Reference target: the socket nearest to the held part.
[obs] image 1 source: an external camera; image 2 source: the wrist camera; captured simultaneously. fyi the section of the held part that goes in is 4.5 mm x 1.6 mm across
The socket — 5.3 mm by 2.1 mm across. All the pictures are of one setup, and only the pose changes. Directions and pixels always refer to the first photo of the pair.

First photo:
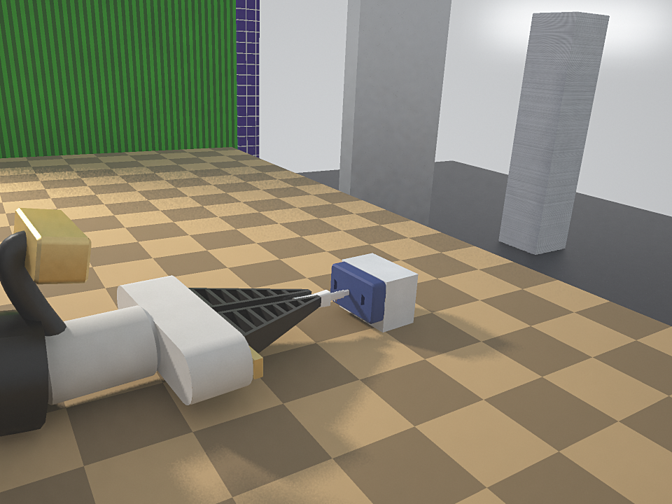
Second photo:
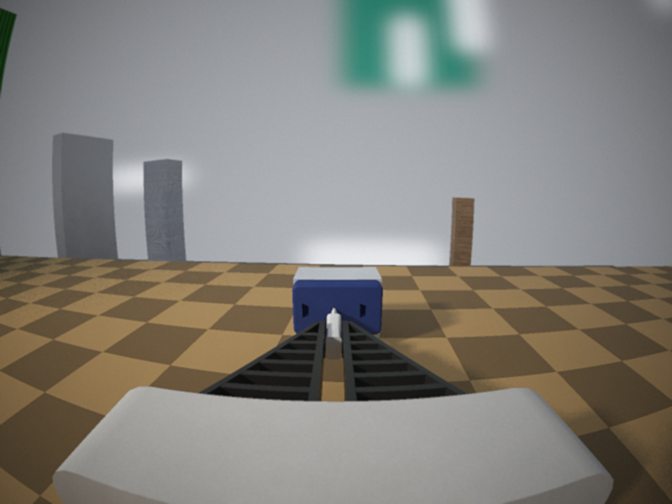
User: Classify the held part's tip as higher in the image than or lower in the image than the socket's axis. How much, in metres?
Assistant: 0.0000 m
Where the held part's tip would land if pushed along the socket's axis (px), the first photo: [348, 292]

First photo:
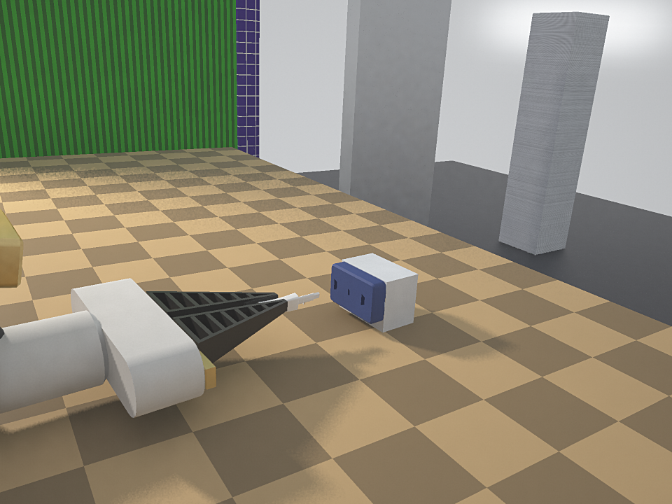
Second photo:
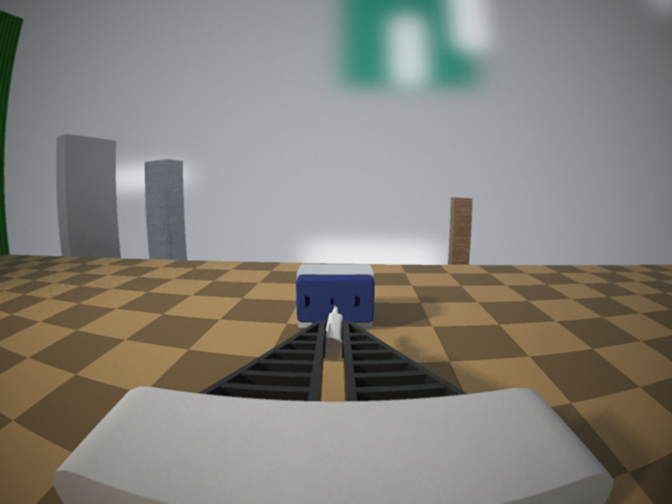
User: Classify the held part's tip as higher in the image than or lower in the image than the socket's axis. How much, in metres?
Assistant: 0.0034 m higher
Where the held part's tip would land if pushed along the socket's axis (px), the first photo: [350, 287]

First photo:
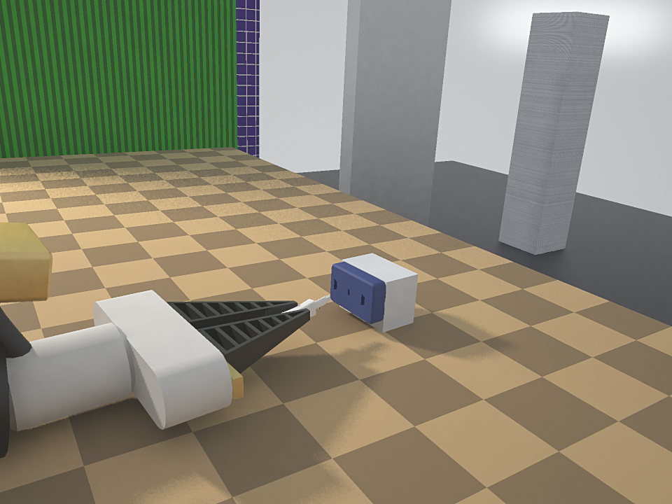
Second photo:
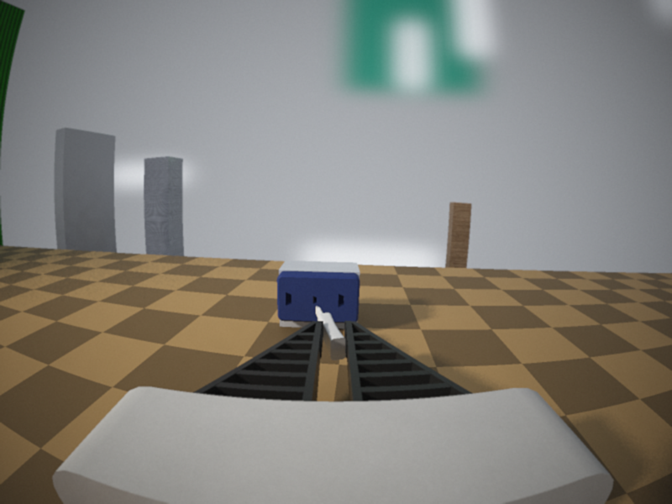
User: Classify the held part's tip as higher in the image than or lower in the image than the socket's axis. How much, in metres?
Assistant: 0.0004 m lower
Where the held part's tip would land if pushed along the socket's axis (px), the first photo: [350, 292]

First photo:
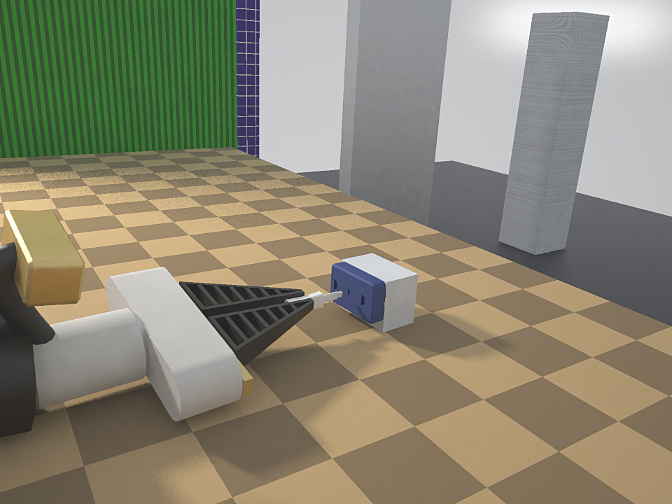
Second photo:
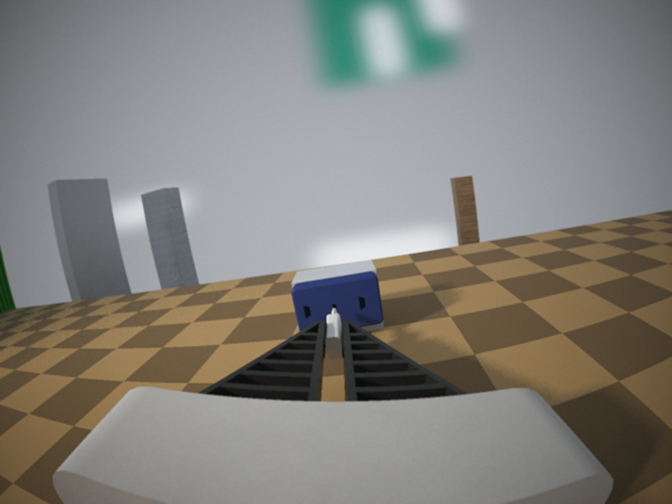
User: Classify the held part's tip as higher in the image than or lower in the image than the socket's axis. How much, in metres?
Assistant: 0.0002 m higher
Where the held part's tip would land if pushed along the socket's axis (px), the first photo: [348, 292]

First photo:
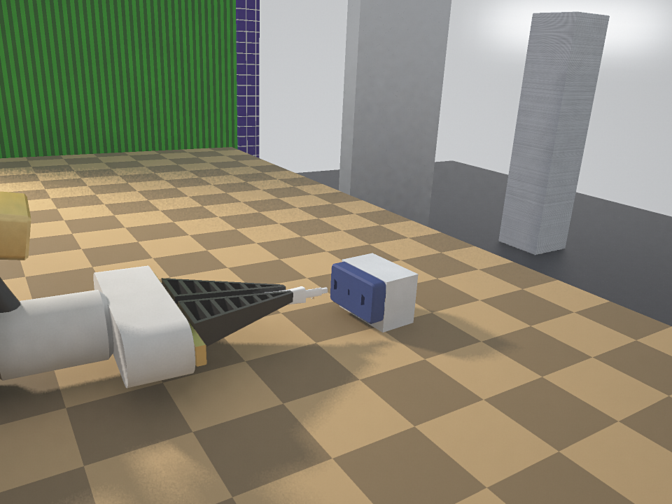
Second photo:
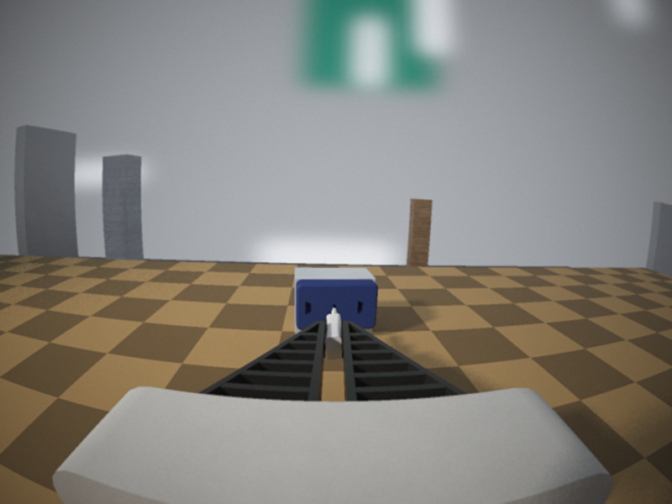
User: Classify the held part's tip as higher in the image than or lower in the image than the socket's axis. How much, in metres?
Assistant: 0.0053 m higher
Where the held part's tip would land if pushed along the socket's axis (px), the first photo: [347, 285]
